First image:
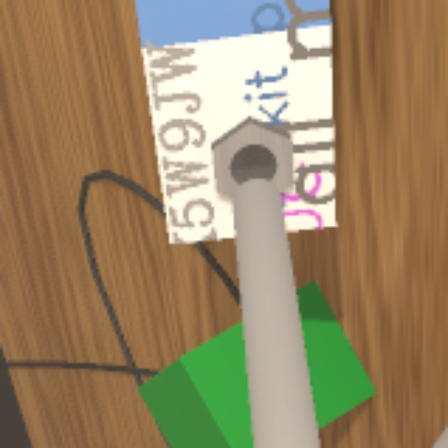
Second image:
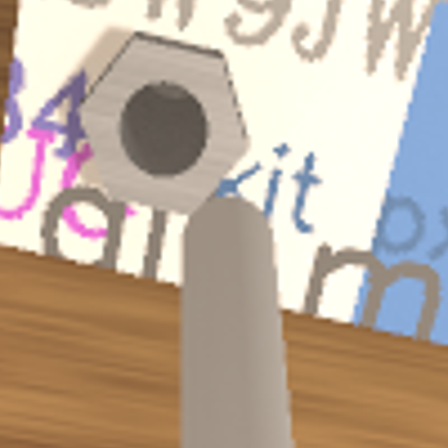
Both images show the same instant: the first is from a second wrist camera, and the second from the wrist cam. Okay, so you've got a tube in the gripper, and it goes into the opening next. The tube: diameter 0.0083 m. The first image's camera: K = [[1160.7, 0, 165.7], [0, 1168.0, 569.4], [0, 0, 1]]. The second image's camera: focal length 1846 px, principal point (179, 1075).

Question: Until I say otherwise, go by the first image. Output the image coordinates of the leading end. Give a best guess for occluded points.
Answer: (256, 202)
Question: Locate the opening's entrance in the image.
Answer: (253, 166)
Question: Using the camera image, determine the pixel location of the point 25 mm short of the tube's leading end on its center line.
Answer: (266, 278)
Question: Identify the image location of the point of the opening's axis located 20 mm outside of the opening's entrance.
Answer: (257, 223)
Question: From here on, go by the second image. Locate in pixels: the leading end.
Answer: (227, 244)
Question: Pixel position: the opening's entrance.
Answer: (163, 130)
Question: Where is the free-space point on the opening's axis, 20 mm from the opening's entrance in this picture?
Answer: (151, 201)
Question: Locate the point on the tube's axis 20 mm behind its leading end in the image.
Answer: (232, 342)
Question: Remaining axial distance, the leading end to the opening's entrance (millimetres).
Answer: 25.9 mm
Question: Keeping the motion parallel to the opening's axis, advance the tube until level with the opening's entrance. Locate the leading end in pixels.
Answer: (235, 148)
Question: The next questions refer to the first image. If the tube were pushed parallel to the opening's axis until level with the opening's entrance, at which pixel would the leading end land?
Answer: (251, 129)
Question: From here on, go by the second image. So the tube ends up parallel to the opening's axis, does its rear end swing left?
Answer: Yes
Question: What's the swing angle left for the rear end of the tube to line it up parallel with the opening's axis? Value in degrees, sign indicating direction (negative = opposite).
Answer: 3
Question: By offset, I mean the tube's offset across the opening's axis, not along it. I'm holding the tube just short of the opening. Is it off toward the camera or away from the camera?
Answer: It's off away from the camera.
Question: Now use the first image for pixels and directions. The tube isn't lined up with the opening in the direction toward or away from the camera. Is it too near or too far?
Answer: Too near
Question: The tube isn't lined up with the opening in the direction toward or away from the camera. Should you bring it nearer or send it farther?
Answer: Farther
